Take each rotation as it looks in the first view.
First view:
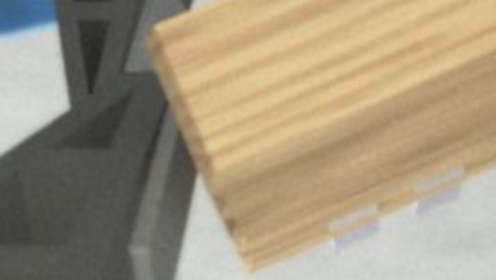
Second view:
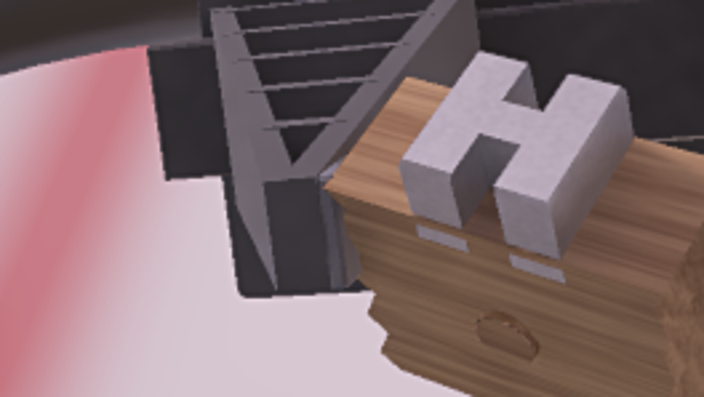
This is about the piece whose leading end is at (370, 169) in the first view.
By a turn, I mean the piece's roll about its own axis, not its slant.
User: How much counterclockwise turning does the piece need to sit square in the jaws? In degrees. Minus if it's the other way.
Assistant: -24
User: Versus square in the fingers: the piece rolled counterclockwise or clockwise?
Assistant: counterclockwise
